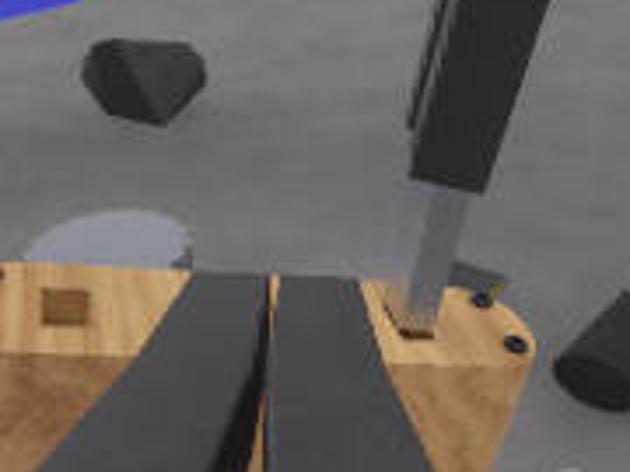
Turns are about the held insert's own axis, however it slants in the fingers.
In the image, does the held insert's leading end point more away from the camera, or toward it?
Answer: away

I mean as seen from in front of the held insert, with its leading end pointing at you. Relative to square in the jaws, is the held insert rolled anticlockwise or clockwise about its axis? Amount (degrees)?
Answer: clockwise, 14°
